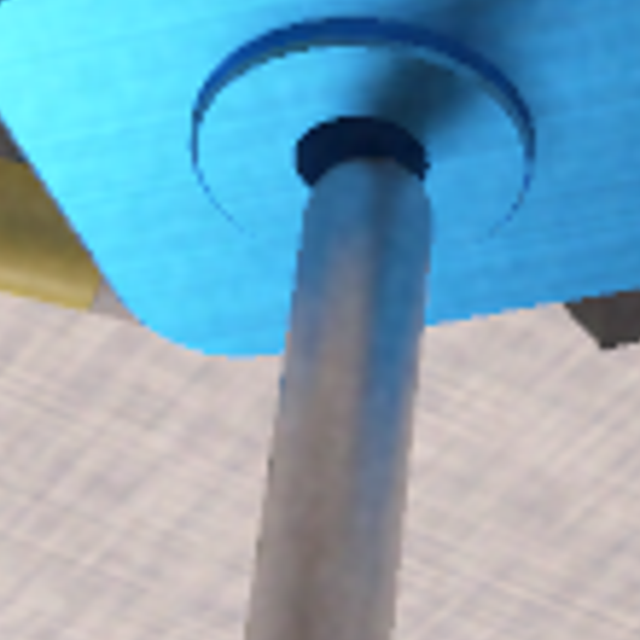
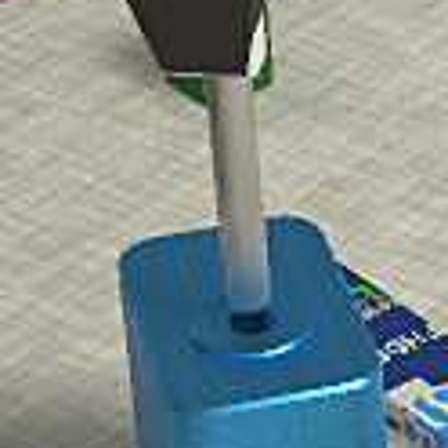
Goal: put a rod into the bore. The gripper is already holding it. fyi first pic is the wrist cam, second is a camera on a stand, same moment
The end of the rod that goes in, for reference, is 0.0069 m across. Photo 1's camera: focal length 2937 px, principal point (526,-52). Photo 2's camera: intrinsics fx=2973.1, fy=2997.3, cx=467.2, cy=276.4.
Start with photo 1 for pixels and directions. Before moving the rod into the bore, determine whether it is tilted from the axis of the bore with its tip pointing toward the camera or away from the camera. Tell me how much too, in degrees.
0.1° away
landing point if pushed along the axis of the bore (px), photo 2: (250,318)
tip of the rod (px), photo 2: (249,311)
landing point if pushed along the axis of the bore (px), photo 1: (375,157)
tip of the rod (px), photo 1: (374,174)
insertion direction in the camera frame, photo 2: [0.03, 0.84, 0.54]
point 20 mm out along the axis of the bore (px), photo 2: (242,206)
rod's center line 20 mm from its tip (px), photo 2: (238,197)
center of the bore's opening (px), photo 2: (252,321)
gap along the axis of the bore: 1.2 mm
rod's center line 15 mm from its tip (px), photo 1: (347,400)
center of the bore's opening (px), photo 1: (361,162)
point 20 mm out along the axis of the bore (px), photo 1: (330,468)
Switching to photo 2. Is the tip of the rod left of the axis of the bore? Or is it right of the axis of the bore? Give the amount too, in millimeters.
0.3 mm left
